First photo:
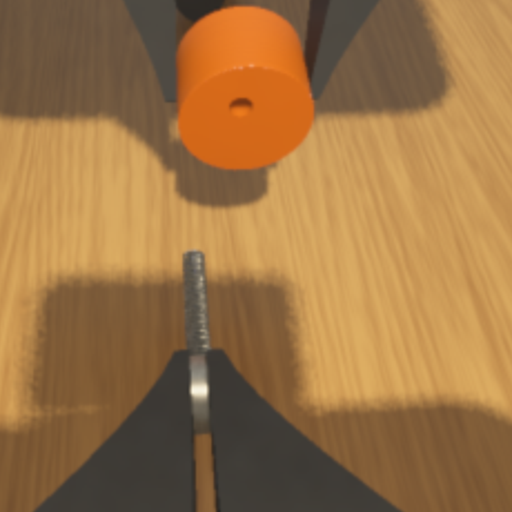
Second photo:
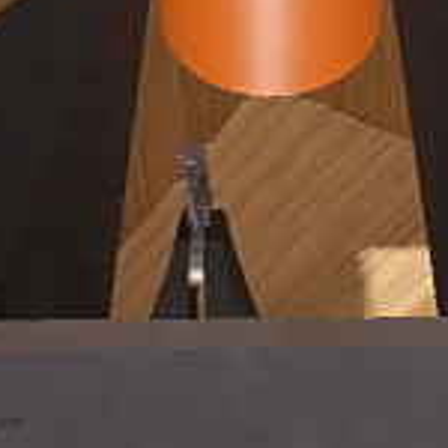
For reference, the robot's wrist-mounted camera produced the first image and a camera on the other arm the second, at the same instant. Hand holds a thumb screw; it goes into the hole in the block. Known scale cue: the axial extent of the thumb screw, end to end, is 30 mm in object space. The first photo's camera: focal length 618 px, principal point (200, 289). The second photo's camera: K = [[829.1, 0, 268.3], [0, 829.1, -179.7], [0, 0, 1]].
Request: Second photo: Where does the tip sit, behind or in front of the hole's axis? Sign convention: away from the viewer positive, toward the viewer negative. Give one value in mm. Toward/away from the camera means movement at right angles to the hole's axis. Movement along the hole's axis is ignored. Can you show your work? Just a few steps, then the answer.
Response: The second photo: tip at (192, 150), hole at (260, 29)
The first photo: tip at (193, 255), hole at (240, 107)
Let g be the gap along the axis, d the offset away from the second photo's camera, and s the offset to the right in the second photo
s ≈ -9.9 mm
In the second photo it looks 16.6 mm out along the axis: 0.65 g - 0.75 d - 0.06 s = 16.6
In the first photo it looks 23.0 mm out along the axis: 0.67 g + 0.71 d + 0.2 s = 23.0
Solving: g = 31.2 mm, d = 5.7 mm
So: 5.7
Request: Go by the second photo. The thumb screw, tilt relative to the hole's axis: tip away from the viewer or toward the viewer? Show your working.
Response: Tip at (192, 150)
30 mm back along its center line: (203, 250)
If it were straight, that would be at (203, 257)
The difference has a component of 7.2 px away from the viewer
At about 6.03 px/mm, that's 7.2 / 6.03 = 1.2 mm
Its back end leans asin(1.2 / 30) = 2° that way, so its tip points toward the viewer
So: Toward
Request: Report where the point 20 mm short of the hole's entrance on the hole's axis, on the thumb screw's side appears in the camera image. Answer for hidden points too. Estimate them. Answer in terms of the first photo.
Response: (250, 186)
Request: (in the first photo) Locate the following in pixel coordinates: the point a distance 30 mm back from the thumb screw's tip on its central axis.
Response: (202, 426)
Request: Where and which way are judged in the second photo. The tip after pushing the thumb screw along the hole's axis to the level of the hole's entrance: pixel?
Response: (175, 0)
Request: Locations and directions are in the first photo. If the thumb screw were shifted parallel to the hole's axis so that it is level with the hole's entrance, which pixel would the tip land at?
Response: (186, 126)
